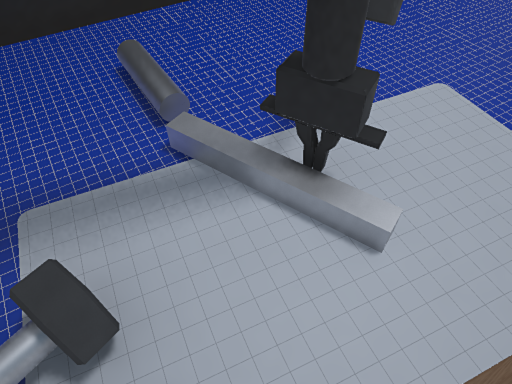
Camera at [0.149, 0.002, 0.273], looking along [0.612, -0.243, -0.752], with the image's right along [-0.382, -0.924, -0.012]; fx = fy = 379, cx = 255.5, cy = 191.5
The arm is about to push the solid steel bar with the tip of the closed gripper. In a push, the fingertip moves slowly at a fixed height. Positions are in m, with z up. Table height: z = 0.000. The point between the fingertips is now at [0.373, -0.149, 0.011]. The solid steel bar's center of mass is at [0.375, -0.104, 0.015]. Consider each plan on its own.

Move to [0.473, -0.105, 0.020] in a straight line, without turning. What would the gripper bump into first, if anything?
Nothing

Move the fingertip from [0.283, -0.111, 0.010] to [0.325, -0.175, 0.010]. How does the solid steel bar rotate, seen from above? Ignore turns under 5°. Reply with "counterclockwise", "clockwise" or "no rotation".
counterclockwise

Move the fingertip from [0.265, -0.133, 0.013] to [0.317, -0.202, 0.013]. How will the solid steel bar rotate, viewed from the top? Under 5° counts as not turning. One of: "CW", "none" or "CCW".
CCW

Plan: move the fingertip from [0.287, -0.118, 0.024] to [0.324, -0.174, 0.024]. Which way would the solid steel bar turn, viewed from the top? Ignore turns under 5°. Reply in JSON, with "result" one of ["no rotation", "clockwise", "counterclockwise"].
{"result": "counterclockwise"}

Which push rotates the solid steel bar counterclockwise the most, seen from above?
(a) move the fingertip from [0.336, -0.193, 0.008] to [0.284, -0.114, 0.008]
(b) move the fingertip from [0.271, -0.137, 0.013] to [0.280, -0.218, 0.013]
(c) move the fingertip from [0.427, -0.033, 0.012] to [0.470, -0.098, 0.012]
(b)

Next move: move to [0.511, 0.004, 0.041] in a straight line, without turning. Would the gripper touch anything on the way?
Yes

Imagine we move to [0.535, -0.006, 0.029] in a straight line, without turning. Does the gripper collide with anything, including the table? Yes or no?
Yes

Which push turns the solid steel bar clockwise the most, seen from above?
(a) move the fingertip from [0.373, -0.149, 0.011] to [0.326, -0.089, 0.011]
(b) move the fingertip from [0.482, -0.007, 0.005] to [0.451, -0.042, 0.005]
(a)
